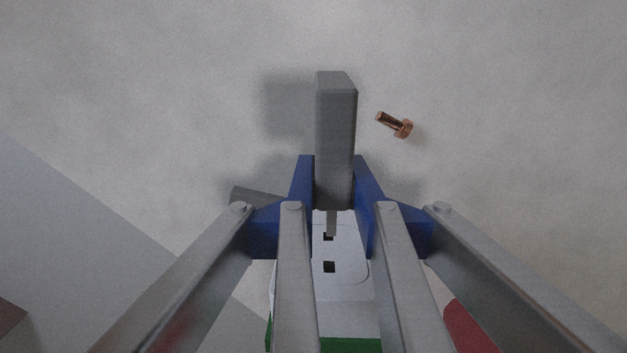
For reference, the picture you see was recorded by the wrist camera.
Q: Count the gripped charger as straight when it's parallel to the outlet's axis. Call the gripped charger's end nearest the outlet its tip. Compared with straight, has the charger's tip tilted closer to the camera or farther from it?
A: Farther from the camera.
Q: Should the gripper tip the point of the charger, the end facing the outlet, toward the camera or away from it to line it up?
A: Toward the camera
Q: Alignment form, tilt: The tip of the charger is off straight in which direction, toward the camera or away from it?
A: The tip is off straight by 3° away from the camera.
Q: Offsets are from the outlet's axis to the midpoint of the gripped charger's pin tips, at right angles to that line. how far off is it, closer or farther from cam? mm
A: farther, 2.1 mm
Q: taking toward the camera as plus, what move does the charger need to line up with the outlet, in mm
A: +2.1 mm
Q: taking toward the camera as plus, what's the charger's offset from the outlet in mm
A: -2.1 mm
